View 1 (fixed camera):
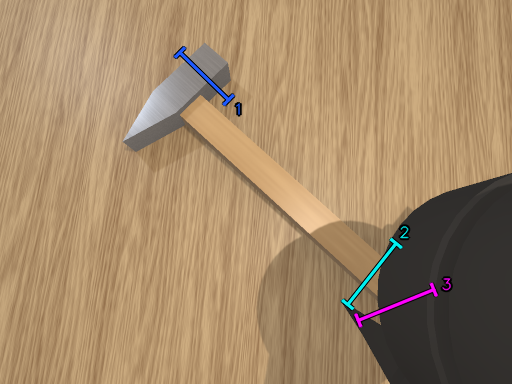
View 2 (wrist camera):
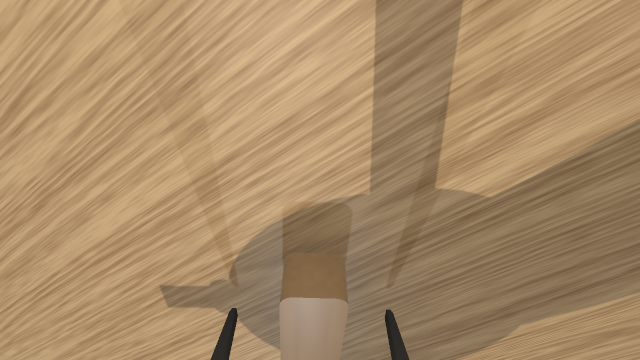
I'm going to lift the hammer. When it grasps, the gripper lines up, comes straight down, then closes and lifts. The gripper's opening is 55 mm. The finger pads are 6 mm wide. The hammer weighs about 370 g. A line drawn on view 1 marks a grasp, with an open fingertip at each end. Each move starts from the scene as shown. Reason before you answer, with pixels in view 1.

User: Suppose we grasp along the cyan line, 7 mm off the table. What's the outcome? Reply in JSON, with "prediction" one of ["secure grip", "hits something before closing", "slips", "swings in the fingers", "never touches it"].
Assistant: Open fingertips: [347, 304] and [396, 243]
Way in: clear.
The fingers overlap it by 11 mm from their tips.
Width at the pads: 21 mm
Once gripped, the pads press on it head-on.
Weight: about 370 g
Center of mass: [196, 107], 174 mm horizontally from the middle of where it's gripped
That's more twist than the pads can resist.
Answer: {"prediction": "swings in the fingers"}

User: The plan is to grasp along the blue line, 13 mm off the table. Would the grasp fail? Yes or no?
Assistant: Open fingertips: [179, 52] and [228, 99]
Way in: clear.
The fingers overlap it by 11 mm from their tips.
Width at the pads: 23 mm
Once gripped, the pads press on it head-on.
Weight: about 370 g
Center of mass: [196, 107], 26 mm horizontally from the middle of where it's gripped
The pads can hold that.
Answer: No
